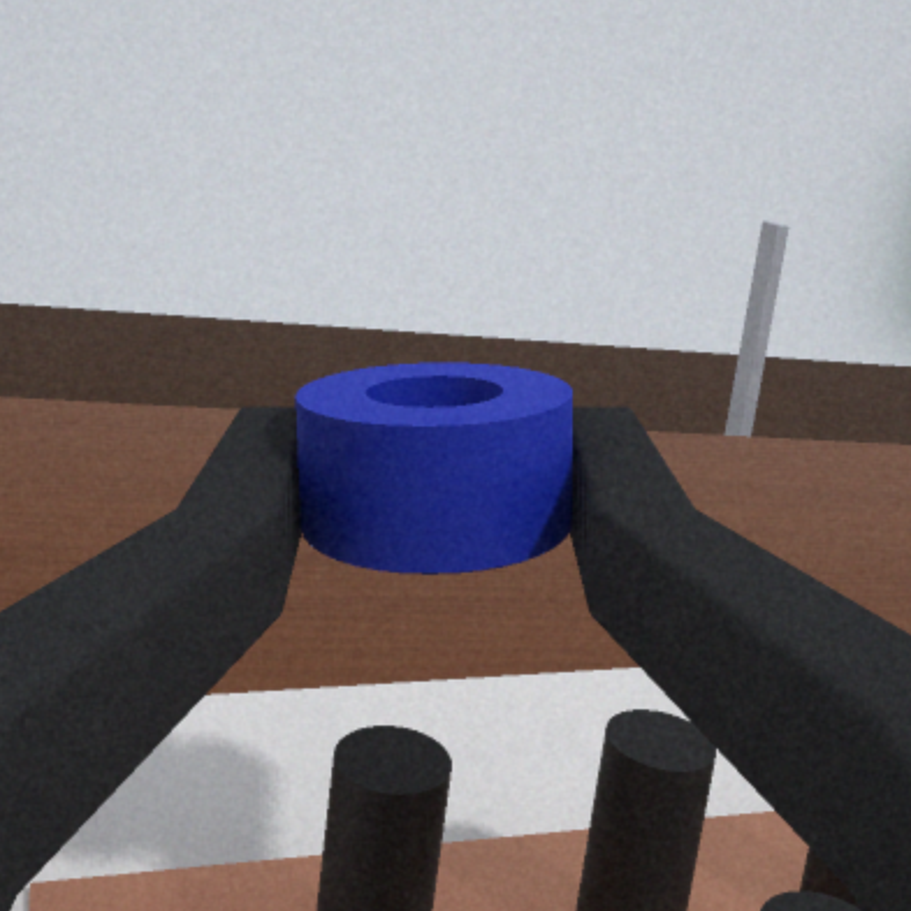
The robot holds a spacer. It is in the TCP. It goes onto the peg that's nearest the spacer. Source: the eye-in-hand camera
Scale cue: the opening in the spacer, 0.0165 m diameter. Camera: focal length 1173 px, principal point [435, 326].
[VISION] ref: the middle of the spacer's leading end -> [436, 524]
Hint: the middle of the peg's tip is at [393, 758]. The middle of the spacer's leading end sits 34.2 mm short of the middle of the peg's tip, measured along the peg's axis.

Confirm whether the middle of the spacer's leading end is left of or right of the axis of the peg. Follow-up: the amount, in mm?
Right, 1.8 mm
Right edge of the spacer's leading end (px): [571, 523]
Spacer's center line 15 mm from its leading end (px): [434, 404]
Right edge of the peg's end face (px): [452, 766]
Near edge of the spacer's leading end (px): [430, 575]
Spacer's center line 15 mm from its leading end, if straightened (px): [451, 406]
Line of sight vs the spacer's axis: 70°
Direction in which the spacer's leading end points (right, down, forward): [0.02, 0.98, 0.17]
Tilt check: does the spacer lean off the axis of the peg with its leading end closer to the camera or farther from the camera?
Closer
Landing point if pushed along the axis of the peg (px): [405, 774]
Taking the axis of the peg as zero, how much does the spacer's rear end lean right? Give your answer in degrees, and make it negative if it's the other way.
-8
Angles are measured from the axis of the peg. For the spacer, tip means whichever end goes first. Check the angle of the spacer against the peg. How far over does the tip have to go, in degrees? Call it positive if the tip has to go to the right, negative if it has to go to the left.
-8°
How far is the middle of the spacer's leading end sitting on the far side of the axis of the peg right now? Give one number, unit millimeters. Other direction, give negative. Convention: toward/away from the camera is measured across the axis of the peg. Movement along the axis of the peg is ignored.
-3.3
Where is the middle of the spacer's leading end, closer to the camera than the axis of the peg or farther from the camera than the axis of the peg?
Closer
